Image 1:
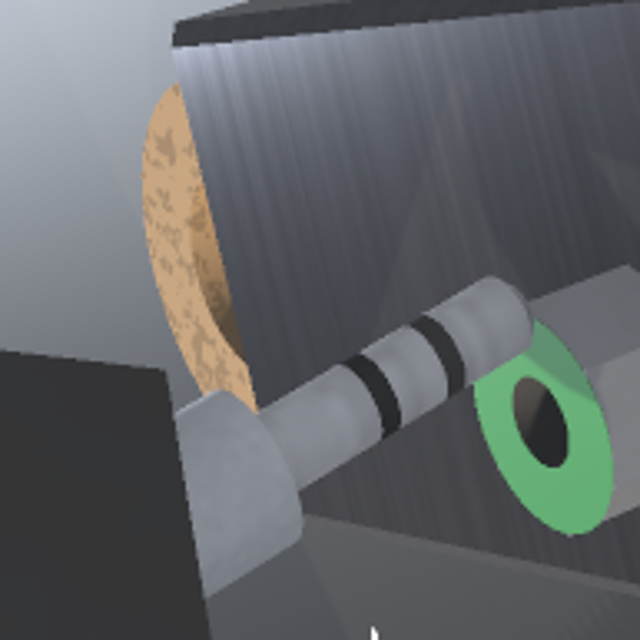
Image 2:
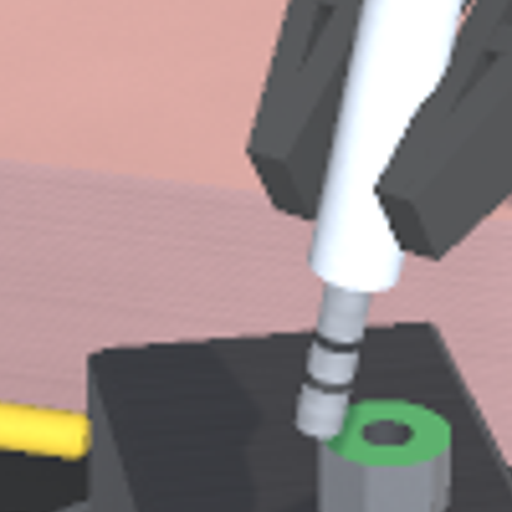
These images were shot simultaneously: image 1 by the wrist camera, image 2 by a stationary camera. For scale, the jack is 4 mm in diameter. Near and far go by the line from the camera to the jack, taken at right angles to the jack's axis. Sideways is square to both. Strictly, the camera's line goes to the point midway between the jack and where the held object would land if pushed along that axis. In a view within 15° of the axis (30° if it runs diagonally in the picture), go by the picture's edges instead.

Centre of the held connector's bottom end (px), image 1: (515, 307)
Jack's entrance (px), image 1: (541, 421)
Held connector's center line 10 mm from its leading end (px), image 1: (331, 418)
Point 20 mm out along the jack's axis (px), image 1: (143, 587)
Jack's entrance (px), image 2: (386, 433)
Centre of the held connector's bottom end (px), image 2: (317, 430)
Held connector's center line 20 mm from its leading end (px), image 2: (369, 195)
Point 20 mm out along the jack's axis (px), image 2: (394, 193)
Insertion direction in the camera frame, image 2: [-0.06, 0.88, 0.48]
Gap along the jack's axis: 0 mm
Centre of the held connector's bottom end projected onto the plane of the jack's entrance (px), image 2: (317, 434)
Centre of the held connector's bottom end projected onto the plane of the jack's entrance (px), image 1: (522, 305)

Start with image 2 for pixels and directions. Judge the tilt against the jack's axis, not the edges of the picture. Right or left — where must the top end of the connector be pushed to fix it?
It must be pushed to the left.
